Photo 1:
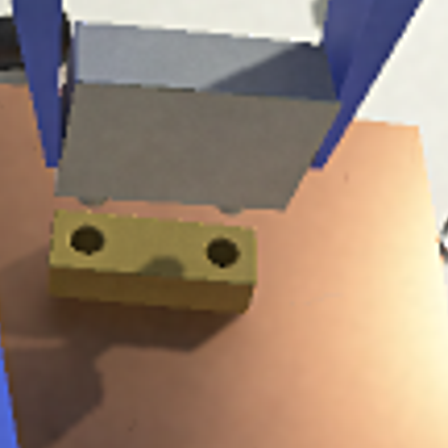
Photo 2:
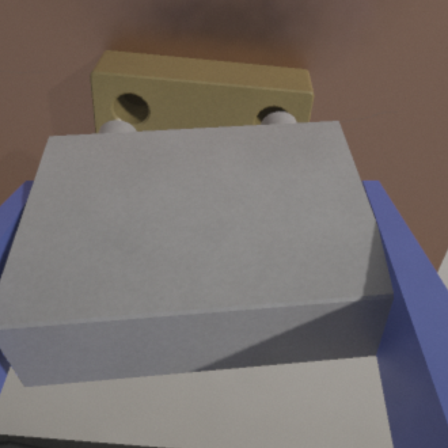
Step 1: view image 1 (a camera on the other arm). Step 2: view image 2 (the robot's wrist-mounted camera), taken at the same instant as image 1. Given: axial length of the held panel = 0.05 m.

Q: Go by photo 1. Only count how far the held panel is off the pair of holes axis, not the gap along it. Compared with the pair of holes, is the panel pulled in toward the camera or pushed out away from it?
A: Pushed out

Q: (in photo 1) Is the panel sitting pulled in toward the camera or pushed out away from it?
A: Pushed out away from the camera, 4.1 mm.

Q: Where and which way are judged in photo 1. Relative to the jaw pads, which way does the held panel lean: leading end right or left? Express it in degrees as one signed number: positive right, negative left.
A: -6

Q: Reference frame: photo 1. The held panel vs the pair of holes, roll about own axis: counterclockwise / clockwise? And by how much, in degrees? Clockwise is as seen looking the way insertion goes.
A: 6° counterclockwise

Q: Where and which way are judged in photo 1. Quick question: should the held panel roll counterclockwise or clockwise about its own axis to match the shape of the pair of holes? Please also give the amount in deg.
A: 6° clockwise

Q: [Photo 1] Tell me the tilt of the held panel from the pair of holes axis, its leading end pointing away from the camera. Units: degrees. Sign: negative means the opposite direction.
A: +5

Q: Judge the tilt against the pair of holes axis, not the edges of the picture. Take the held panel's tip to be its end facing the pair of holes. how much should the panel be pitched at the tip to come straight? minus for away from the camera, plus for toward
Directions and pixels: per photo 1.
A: +5°

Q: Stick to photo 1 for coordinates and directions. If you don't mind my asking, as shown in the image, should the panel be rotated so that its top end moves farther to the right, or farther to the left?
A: Its top end should move 6° farther to the left.

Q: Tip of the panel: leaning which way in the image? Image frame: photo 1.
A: Left
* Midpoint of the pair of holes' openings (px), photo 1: (154, 246)
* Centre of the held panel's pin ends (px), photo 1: (161, 198)
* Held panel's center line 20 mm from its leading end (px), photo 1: (179, 149)
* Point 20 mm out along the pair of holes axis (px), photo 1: (163, 193)
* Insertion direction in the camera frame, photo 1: [0.00, 0.56, 0.83]
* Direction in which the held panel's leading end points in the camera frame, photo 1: [-0.08, 0.47, 0.88]
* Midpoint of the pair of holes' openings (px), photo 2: (202, 116)
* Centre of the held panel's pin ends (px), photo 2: (199, 129)
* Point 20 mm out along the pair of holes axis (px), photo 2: (194, 164)
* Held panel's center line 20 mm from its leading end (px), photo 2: (200, 195)
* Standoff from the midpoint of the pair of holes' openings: 13.1 mm
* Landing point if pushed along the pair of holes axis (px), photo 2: (204, 100)
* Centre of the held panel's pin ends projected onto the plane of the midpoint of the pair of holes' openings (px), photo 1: (156, 232)
